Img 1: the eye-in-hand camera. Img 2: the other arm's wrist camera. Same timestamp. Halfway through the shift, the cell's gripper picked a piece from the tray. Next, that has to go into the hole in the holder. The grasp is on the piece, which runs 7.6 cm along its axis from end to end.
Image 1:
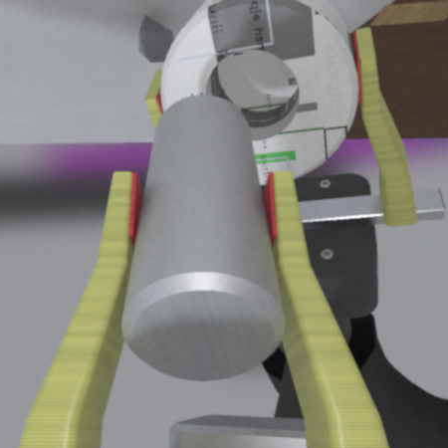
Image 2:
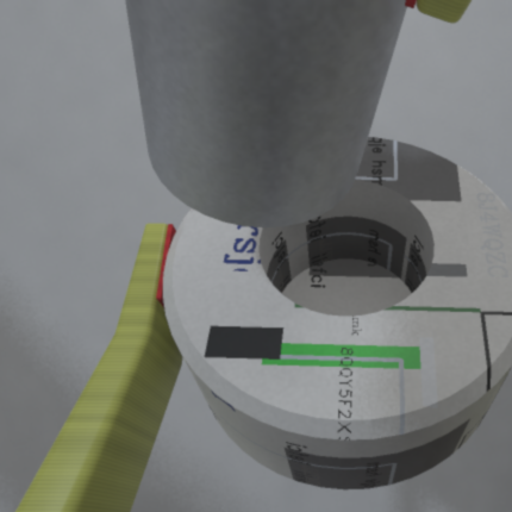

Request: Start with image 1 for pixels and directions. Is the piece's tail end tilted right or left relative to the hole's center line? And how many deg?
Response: 11 degrees right

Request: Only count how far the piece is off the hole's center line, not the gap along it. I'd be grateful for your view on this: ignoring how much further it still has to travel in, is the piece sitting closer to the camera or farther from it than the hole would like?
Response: farther

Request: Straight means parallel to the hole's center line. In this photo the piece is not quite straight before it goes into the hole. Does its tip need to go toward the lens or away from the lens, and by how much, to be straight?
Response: Toward the lens, 4°

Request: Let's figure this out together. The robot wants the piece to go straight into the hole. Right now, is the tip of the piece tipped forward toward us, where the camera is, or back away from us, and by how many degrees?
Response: Back away from us, 4 degrees.
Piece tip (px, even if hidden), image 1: (202, 138)
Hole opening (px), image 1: (251, 98)
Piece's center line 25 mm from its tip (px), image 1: (202, 183)
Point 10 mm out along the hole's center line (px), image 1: (247, 111)
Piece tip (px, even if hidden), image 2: (256, 155)
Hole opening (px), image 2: (346, 241)
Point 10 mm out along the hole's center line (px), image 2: (346, 202)
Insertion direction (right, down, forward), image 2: [-0.01, 0.57, 0.82]
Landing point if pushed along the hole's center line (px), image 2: (273, 249)
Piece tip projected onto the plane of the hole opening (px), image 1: (215, 109)
